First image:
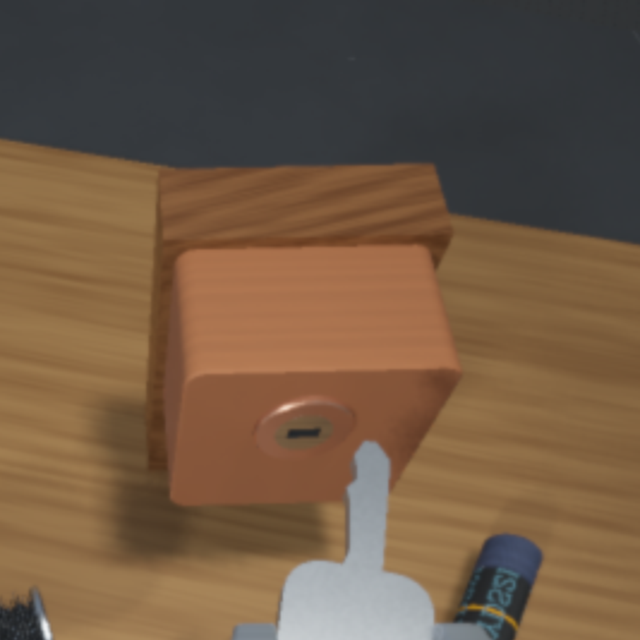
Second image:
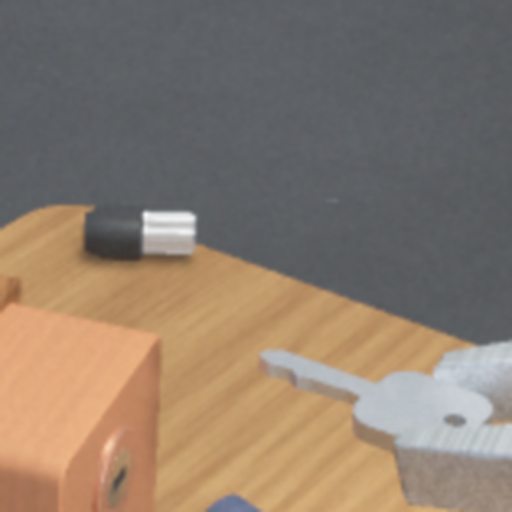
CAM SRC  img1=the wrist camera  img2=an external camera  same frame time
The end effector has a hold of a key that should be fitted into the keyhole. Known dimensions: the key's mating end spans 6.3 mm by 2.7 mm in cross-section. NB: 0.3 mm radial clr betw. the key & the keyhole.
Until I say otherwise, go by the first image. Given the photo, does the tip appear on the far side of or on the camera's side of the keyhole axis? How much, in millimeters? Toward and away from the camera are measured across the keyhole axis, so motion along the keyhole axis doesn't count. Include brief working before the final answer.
The first image: tip at (368, 446), keyhole at (303, 433)
The second image: tip at (261, 359), keyhole at (119, 478)
Let g be the gap along the axis, d the offset away from the first image's camera, and s the offset to the right in the first image
s ≈ 10.6 mm
In the first image it looks 4.0 mm out along the axis: 0.83 g + 0.56 d - 0.02 s = 4.0
In the second image it looks -27.1 mm across the axis (down is positive): 0.56 d - 0.83 s = -27.1
Solving: g = 27.1 mm, d = -32.7 mm
Answer: camera's side, 32.7 mm
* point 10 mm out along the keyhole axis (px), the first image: (310, 473)
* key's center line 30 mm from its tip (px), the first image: (353, 620)
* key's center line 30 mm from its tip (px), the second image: (407, 412)
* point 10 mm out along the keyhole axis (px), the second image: (167, 490)
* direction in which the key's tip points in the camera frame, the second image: [-0.84, -0.34, 0.42]
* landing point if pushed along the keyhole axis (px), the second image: (122, 329)
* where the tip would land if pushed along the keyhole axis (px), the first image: (342, 315)
